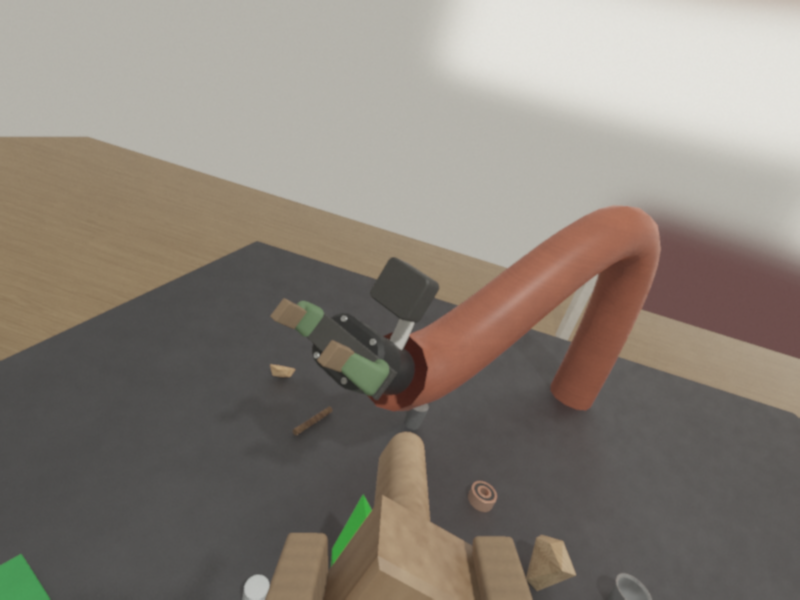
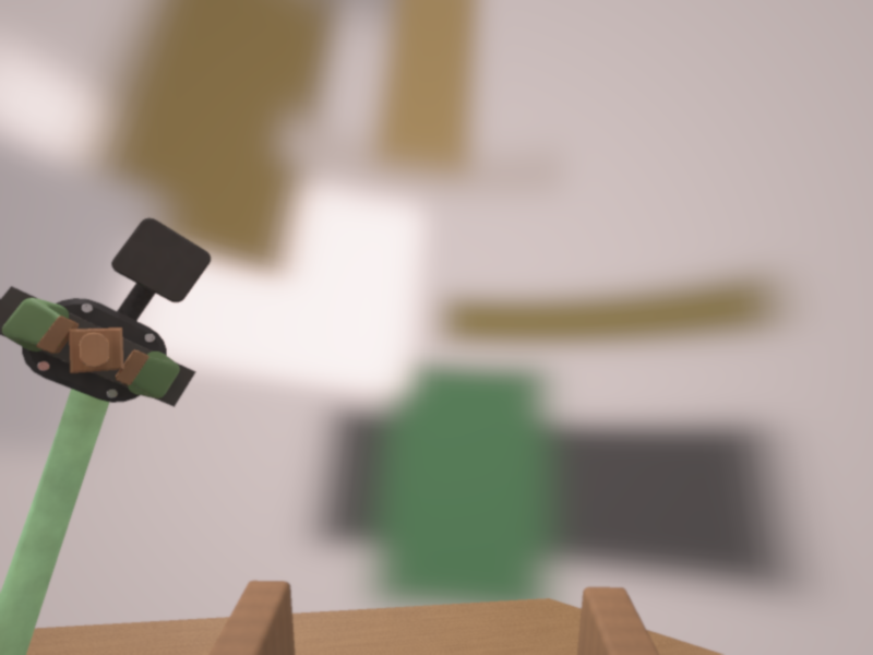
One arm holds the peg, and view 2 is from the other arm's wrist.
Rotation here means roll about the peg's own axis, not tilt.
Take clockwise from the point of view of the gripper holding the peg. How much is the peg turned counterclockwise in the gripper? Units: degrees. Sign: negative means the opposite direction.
-32

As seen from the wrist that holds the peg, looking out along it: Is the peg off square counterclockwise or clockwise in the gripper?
clockwise

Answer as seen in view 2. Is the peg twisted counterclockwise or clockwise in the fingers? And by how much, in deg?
32° counterclockwise

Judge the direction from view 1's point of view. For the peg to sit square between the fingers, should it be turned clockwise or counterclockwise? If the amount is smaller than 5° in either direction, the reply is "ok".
counterclockwise
